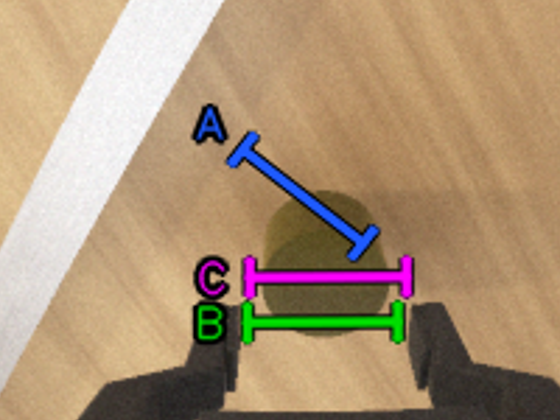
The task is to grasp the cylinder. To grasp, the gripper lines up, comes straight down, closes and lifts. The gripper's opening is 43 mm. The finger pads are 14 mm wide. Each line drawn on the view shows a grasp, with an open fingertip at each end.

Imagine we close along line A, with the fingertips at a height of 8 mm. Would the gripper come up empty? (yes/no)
yes
